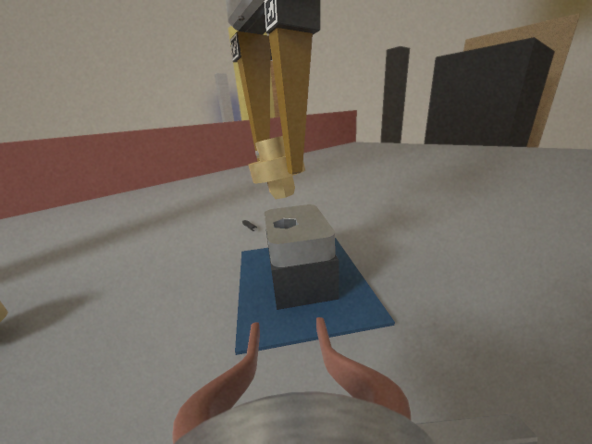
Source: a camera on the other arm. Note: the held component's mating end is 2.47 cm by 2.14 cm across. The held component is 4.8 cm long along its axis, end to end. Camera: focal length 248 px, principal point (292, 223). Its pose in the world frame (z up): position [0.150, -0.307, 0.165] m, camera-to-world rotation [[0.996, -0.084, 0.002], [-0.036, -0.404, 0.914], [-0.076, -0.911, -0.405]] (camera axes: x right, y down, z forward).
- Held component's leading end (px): (283, 196)
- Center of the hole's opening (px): (285, 223)
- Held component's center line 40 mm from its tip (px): (272, 150)
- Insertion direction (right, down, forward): [0.08, 0.91, 0.41]
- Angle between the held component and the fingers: 11°
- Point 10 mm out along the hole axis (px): (284, 213)
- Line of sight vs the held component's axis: 79°
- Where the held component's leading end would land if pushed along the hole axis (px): (286, 225)
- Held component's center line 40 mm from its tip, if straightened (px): (279, 149)
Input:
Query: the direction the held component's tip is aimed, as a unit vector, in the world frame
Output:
[0.15, -0.11, -0.98]
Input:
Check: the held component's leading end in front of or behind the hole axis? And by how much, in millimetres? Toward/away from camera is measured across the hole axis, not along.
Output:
Unclear from this view: probably between 9 mm in front and 2 mm behind. I'd look again from closer, or from another side.
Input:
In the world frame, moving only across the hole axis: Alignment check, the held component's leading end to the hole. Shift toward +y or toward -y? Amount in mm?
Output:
Can't tell exactly from this view: somewhere between 3 mm -y and 8 mm +y. I'd look again from closer, or from another side.
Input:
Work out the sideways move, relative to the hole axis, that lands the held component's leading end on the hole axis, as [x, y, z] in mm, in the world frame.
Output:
[-1.1, 5.2, 0.0]
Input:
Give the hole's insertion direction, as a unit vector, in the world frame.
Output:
[0.00, 0.00, -1.00]
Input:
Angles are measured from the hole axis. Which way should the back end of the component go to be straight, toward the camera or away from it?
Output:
Toward the camera, by 7°.
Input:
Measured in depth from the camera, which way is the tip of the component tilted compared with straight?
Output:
Toward the camera
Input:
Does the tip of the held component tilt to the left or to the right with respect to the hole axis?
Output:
Right
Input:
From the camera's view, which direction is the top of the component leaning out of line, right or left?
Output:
Left
